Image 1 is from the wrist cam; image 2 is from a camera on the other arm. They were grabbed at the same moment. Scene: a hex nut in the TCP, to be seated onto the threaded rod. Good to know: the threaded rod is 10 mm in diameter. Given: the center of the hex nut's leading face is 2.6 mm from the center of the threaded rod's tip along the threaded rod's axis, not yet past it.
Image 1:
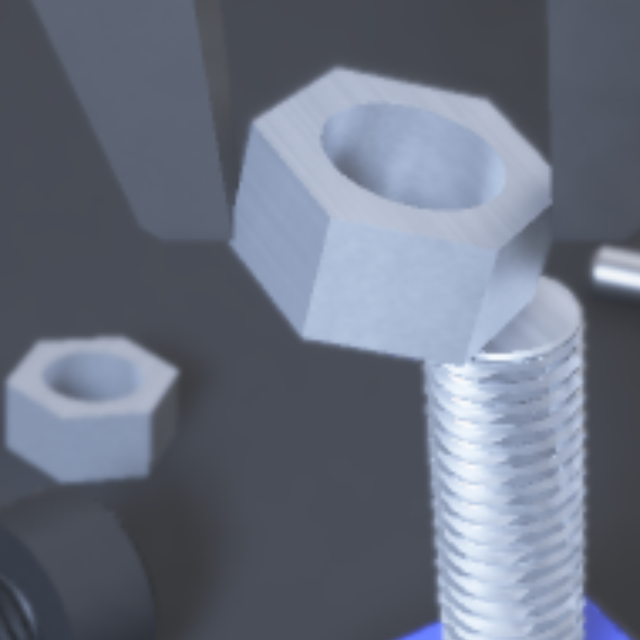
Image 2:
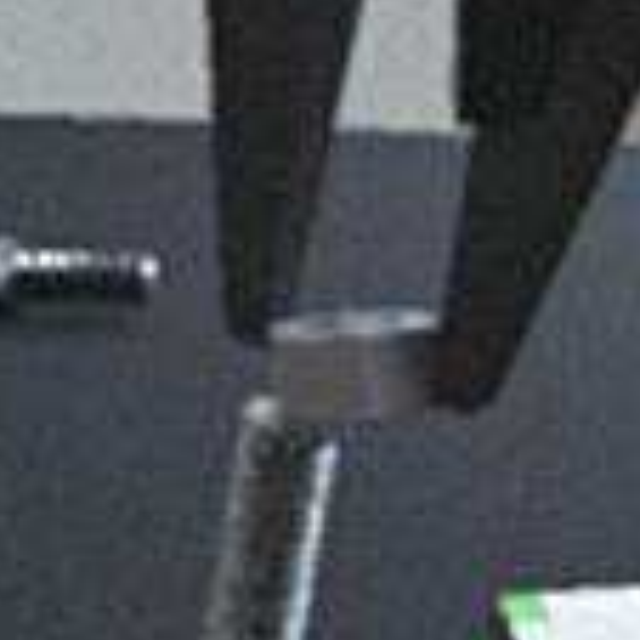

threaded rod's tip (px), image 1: [502, 310]
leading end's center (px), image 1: [382, 274]
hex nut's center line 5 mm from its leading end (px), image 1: [400, 205]
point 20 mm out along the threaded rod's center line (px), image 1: [491, 3]
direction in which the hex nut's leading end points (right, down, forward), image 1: [-0.28, 0.74, 0.61]
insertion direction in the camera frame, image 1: [0.00, 0.78, 0.62]
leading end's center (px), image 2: [357, 409]
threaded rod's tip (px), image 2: [292, 413]
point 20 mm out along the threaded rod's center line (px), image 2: [325, 223]
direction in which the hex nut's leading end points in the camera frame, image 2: [0.07, 0.99, 0.13]
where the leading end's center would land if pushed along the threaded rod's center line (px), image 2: [352, 434]
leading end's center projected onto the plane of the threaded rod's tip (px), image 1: [384, 311]

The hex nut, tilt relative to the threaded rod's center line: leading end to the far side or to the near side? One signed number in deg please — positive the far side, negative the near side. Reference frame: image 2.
-8.3

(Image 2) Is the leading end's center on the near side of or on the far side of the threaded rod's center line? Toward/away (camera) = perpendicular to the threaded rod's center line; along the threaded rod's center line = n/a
near side

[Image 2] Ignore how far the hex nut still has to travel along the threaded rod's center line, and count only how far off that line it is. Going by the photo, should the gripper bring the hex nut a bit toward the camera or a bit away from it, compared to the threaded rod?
A bit away from the camera, 3.1 mm.

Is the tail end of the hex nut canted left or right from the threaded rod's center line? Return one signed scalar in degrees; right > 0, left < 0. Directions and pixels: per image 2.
-14.1

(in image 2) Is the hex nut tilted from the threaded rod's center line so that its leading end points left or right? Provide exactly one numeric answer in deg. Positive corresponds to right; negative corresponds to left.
14.1
